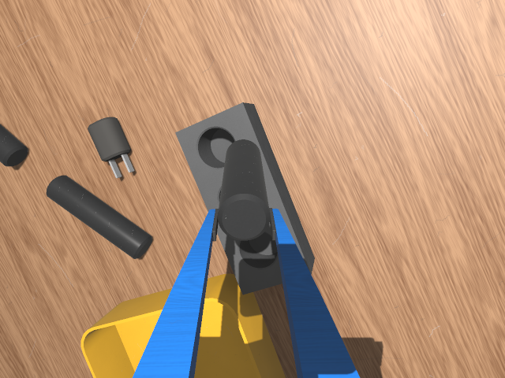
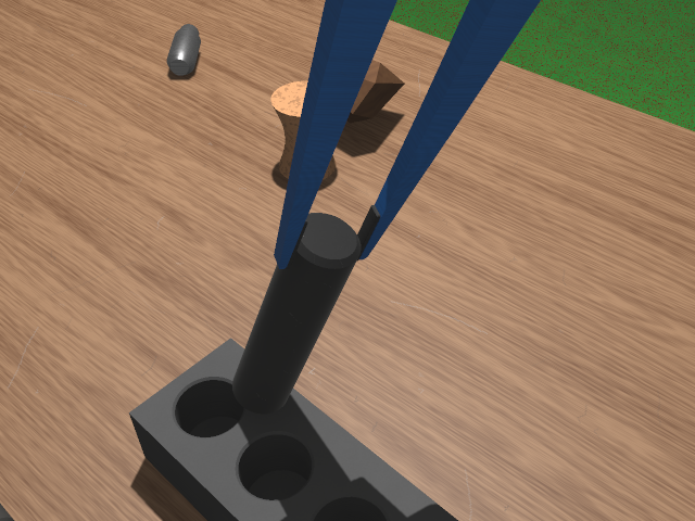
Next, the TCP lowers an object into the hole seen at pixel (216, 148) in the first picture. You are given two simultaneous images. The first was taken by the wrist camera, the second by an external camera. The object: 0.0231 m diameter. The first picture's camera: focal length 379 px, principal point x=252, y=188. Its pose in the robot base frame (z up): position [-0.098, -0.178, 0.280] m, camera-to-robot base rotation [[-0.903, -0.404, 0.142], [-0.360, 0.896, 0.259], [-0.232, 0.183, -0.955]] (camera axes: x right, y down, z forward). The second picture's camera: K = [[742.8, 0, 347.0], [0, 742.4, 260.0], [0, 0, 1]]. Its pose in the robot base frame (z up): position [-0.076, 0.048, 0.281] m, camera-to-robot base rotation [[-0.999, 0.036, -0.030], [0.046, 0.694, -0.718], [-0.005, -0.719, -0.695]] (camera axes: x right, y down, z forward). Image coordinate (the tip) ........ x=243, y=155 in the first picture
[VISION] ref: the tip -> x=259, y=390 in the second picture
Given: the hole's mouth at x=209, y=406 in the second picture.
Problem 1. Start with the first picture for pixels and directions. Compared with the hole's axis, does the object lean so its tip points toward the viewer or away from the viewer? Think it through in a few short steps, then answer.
Tip at x=243, y=155
50 mm back along its center line: x=243, y=182
If it were straight, that would be at x=219, y=164
The difference has a component of 16.0 px toward the viewer
At about 1.76 px/mm, that's 16.0 / 1.76 = 9.1 mm
Its tail end leans asin(9.1 / 50) = 10° that way, so its tip points away from the viewer
Answer: Away
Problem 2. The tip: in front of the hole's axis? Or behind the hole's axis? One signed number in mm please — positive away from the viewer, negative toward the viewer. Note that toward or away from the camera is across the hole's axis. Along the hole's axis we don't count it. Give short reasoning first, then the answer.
The first picture: tip at x=243, y=155, hole at x=216, y=148
The second picture: tip at x=259, y=390, hole at x=209, y=406
Let g be the gap along the axis, d the offset away from the first picture's camera, and s the offset downward in the first picture
s ≈ 10.1 mm
In the first picture it looks -16.1 mm out along the axis: 0.33 g + 0.94 d - 0.05 s = -16.1
In the second picture it looks 0.9 mm out along the axis: 0.59 g - 0.33 d - 0.74 s = 0.9
Solving: g = 4.1 mm, d = -18.0 mm
Answer: -18.0
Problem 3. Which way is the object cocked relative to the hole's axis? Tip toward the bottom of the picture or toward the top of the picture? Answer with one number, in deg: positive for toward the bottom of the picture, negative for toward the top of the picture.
-15
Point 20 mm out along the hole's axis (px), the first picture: x=206, y=150
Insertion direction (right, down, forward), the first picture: [0.23, -0.18, 0.96]
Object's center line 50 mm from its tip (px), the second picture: x=291, y=318
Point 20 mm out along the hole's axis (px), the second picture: x=202, y=375
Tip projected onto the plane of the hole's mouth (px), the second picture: x=260, y=396
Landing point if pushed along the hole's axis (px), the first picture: x=244, y=155
